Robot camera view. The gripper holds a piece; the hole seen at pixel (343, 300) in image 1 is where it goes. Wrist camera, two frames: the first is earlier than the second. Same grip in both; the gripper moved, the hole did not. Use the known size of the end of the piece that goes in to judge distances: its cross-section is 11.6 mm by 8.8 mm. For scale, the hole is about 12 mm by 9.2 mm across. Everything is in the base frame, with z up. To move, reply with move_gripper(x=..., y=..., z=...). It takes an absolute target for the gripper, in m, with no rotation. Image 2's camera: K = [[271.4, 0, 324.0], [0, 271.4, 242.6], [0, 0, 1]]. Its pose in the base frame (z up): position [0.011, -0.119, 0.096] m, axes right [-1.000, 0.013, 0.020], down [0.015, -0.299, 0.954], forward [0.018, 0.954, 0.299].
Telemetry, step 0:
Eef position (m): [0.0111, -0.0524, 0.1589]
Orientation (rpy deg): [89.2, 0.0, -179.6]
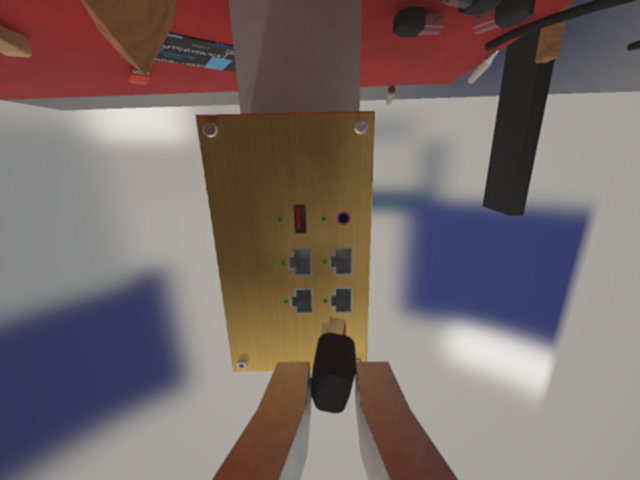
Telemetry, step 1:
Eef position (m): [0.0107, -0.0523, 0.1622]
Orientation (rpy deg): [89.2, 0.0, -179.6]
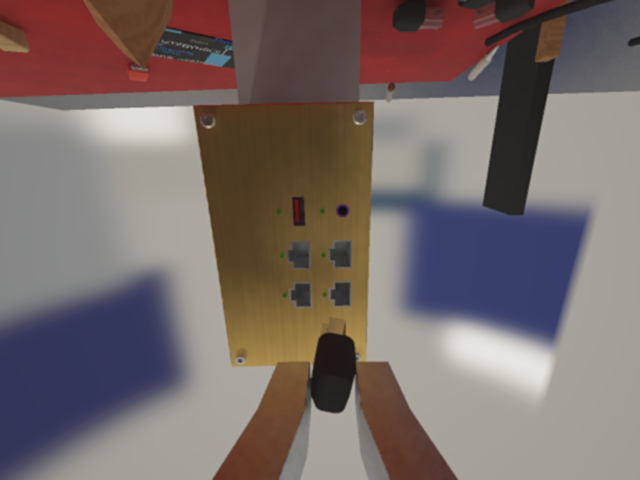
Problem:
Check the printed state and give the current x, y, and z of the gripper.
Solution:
[0.0107, -0.0523, 0.1622]

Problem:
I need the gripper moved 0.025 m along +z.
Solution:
move_gripper(x=0.0107, y=-0.0523, z=0.1872)
